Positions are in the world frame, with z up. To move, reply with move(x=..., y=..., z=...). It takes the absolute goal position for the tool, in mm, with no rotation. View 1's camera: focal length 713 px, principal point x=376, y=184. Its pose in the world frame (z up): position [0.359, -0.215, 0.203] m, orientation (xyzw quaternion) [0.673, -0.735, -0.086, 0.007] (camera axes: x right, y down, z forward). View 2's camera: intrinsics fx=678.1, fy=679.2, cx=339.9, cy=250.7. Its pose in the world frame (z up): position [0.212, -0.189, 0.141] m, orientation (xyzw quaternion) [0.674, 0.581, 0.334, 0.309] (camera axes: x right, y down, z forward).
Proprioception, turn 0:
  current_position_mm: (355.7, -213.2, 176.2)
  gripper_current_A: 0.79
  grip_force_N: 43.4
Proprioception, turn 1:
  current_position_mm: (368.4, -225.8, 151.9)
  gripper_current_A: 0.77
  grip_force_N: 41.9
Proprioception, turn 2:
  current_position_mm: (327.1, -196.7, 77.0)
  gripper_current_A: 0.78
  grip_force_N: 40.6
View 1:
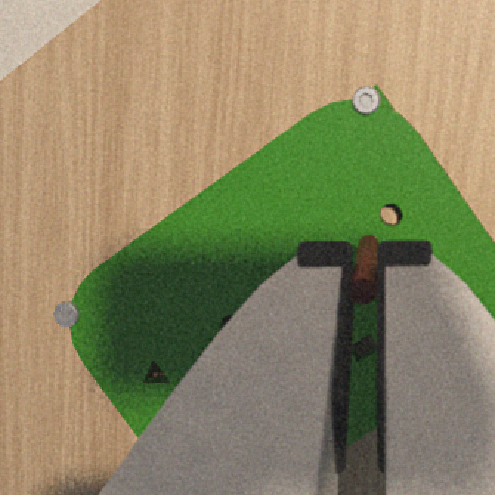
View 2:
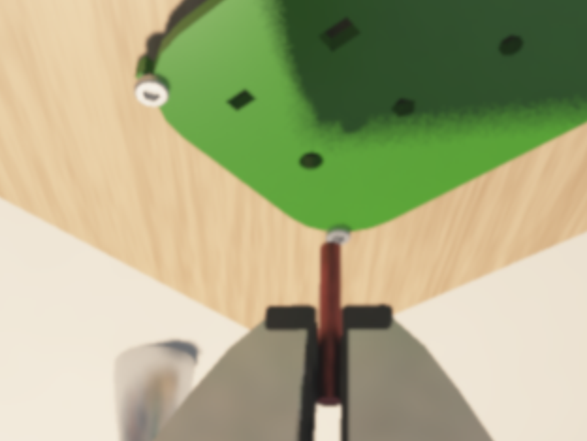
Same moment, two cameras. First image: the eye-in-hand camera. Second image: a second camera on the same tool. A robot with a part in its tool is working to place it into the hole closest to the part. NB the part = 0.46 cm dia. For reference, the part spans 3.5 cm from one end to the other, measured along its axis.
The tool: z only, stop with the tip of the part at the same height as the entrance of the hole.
move(x=327.1, y=-196.7, z=50.2)

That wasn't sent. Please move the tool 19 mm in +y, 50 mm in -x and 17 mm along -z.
move(x=277.1, y=-177.7, z=60.0)
